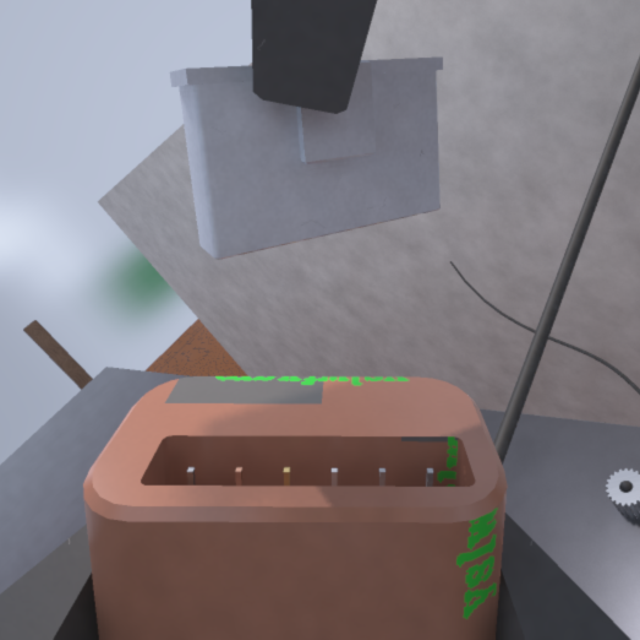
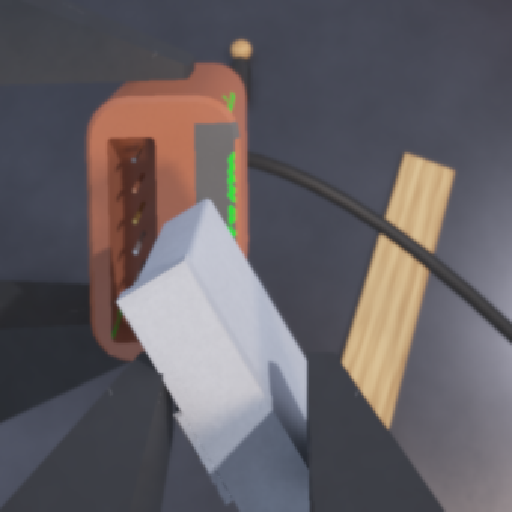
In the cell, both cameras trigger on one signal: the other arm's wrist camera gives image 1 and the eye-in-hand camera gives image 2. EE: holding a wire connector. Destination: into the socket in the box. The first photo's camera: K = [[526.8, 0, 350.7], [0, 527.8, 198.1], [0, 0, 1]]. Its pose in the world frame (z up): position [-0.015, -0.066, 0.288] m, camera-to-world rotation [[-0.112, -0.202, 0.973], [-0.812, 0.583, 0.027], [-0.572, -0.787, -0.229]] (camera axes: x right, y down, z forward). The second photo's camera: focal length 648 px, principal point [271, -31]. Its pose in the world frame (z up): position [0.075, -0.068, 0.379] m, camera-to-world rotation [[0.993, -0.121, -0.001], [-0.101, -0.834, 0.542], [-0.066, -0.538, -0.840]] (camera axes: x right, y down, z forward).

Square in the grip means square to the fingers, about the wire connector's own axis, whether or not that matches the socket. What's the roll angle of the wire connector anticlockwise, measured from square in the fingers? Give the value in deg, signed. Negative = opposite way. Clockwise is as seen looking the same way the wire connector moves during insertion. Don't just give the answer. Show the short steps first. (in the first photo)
Across its leading end, its midline runs from [206, 253] to [426, 205]
Square in the fingers, that would run from [206, 234] to [452, 219]
So it's rolled about 31° anticlockwise
Answer: 31
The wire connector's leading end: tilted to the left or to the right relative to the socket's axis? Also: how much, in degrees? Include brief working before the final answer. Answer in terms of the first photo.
Leading end at [329, 226]
10 mm back along its center line: [324, 164]
If it were straight, that would be at [329, 163]
The difference has a component of 4.8 px to the left
At about 6.5 px/mm, that's 4.8 / 6.5 = 0.7 mm
Its back end leans asin(0.7 / 10) = 4° that way, so its leading end points to the right
Answer: 4 degrees right
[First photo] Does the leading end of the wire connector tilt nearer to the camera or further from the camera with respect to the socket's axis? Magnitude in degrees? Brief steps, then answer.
If it were straight, the wire connector would be seen about 75° from end-on
It's seen about 75° from end-on
Its back end leans 75 - 75 = 0°
Answer: 0 degrees
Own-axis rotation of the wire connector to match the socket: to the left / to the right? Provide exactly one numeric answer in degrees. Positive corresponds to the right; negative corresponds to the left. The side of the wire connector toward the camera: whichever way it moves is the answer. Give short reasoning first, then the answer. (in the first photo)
Across its leading end, its midline runs from [206, 253] to [426, 205]
Matched to the socket, that would run from [206, 234] to [452, 218]
So it's rolled about 30° to the right
Answer: -30
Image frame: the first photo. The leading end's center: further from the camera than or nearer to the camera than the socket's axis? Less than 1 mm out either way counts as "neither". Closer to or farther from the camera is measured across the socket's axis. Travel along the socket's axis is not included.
Further
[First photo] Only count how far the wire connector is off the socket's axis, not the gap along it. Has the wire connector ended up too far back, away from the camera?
Yes
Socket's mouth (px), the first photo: [310, 459]
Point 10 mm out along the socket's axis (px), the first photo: [309, 386]
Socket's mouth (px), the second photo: [133, 240]
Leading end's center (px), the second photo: [251, 321]
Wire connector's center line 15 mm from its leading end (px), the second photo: [246, 382]
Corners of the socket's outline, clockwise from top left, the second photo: [106, 137], [155, 137], [159, 342], [111, 343]
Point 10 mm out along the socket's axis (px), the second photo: [121, 267]
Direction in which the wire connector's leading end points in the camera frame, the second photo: [0.01, 0.02, 1.00]
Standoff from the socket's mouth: 23.9 mm
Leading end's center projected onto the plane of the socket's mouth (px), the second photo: [254, 247]
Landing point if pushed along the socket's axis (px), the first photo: [329, 365]
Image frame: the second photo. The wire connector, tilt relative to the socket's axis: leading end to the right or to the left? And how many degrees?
2 degrees right
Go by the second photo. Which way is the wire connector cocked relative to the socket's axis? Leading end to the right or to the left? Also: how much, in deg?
2 degrees right
